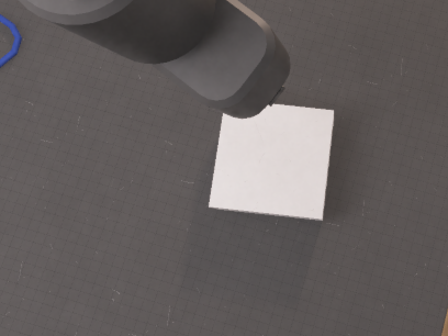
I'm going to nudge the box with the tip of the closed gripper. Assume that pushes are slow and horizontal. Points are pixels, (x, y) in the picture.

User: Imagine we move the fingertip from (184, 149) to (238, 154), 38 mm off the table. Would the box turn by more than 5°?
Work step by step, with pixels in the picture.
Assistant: In the picture, it goes mostly right.
The center of mass is at (274, 161).
The push's line passes through the center of mass.
Pushing right, through the center of mass, slides it with almost no turn.
Answer: No.
